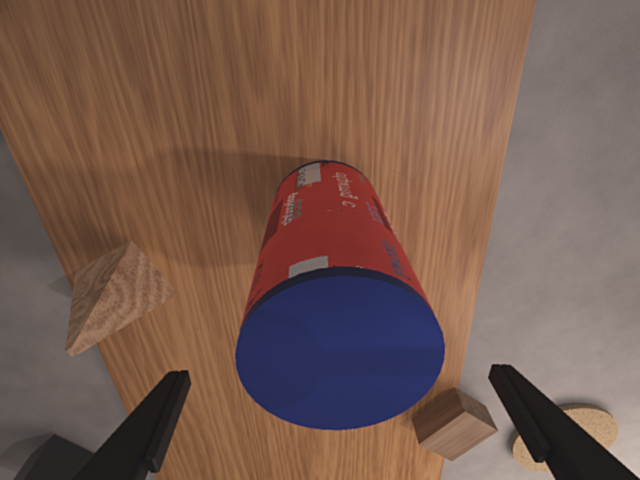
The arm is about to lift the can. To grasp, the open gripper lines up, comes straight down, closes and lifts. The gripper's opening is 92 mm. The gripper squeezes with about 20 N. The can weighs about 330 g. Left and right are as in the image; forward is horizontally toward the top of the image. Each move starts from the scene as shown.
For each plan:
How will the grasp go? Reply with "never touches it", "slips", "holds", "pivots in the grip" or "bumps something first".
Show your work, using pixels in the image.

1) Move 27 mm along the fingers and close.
Open fingertips: [212, 318] and [456, 314]
Their height above the table: 98 mm
Way in: clear.
The fingers overlap it by 24 mm from their tips.
Width at the pads: 65 mm
Once gripped, the pads press on it head-on.
Weight: about 330 g
Center of mass: [330, 263], 0 mm horizontally from the middle of where it's gripped
The pads can hold that.
Answer: holds

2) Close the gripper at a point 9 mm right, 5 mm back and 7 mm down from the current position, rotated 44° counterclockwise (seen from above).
Open fingertips: [272, 431] and [484, 285]
Their height above the table: 119 mm
Way in: clear.
The fingers overlap it by 3 mm from their tips.
Width at the pads: 63 mm
Once gripped, the pads press on it about 15° from head-on.
Weight: about 330 g
Center of mass: [330, 263], 10 mm horizontally from the middle of where it's gripped
The pads can hold that.
Answer: holds

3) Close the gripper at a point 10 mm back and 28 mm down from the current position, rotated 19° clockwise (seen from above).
Open fingertips: [218, 307] and [440, 361]
Their height above the table: 98 mm
Way in: clear.
The fingers overlap it by 24 mm from their tips.
Width at the pads: 64 mm
Once gripped, the pads press on it about 15° from head-on.
Weight: about 330 g
Center of mass: [330, 263], 10 mm horizontally from the middle of where it's gripped
The pads can hold that.
Answer: holds
